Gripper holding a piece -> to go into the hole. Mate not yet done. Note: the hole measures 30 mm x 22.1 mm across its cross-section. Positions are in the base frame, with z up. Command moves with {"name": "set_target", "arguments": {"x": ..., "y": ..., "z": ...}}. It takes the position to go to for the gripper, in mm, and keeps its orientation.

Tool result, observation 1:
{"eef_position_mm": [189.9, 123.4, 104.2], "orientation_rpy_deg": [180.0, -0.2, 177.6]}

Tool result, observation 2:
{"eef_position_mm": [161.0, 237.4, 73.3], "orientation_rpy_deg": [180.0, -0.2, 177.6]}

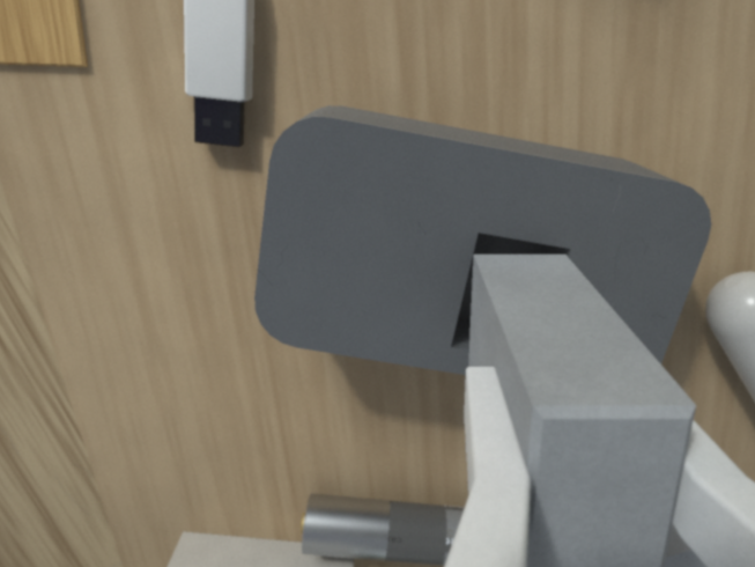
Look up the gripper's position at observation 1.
[189.9, 123.4, 104.2]

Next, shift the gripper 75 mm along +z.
{"name": "set_target", "arguments": {"x": 161.0, "y": 237.4, "z": 148.3}}
